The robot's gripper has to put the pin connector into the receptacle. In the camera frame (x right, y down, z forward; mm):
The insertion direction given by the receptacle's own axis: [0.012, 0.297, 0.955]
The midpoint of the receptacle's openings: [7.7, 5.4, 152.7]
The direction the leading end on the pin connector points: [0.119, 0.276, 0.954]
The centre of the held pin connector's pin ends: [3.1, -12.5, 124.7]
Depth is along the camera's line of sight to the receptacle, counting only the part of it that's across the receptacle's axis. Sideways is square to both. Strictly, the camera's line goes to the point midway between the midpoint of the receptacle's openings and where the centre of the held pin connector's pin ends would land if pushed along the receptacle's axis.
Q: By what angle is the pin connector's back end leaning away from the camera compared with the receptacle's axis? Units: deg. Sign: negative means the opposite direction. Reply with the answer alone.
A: -1.6
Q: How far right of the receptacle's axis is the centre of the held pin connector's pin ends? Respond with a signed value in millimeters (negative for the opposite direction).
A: -5.0
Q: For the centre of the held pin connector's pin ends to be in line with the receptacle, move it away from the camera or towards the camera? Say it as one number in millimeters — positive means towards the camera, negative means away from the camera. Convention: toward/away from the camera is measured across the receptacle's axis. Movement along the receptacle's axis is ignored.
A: 8.4
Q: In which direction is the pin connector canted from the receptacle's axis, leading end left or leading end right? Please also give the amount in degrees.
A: right, 6.1°
